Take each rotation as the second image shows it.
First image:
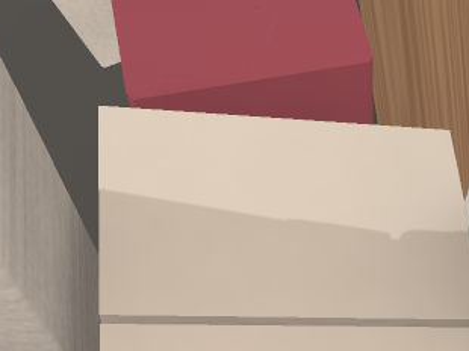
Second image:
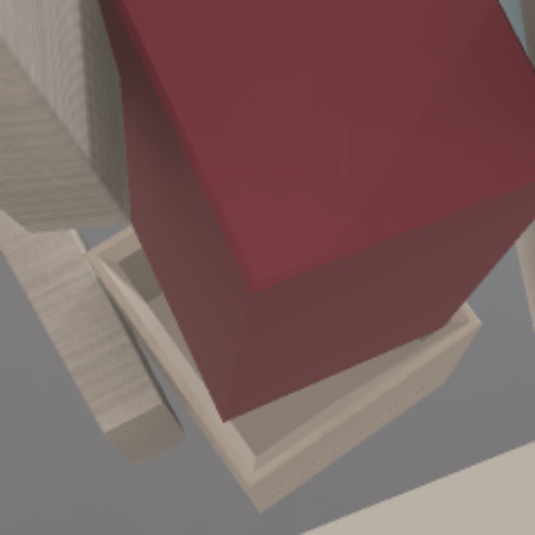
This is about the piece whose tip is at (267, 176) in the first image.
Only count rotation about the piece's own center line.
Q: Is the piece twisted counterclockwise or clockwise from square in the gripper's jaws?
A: Counterclockwise
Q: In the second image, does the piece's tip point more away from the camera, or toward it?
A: Away
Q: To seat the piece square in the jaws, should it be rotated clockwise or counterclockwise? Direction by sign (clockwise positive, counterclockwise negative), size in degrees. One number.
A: +19
